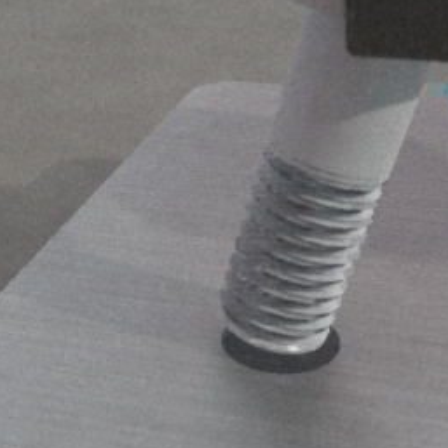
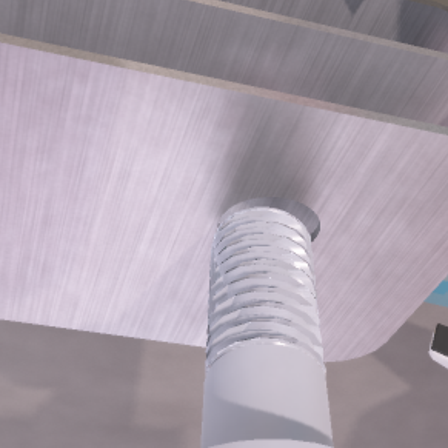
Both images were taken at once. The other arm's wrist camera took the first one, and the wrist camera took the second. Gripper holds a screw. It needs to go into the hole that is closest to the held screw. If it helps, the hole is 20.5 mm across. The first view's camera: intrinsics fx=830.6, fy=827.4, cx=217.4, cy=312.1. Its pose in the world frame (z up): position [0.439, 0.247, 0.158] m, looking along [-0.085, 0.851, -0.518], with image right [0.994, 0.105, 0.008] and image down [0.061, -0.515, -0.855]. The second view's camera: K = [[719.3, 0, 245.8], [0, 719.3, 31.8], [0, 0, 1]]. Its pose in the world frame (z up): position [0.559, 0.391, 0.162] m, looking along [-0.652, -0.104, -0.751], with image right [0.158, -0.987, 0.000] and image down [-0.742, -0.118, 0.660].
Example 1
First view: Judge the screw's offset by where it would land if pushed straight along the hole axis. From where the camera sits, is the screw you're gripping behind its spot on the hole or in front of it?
Behind
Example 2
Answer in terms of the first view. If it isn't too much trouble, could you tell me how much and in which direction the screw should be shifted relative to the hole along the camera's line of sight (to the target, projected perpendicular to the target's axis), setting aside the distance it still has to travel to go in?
1.3 mm toward the camera
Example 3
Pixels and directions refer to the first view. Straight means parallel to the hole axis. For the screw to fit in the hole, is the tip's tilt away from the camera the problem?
No
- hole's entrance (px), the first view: [280, 339]
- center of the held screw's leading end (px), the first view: [270, 323]
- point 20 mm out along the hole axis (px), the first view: [286, 234]
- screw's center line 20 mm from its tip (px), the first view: [306, 219]
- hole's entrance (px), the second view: [269, 227]
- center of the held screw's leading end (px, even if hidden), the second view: [261, 242]
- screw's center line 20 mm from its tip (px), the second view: [263, 325]
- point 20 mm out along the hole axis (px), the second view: [271, 324]
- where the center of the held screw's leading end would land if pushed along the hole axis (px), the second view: [261, 232]
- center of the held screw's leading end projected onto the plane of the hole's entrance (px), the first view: [270, 334]
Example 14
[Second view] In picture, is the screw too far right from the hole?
No
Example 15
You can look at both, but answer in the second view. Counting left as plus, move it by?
-1.6 mm
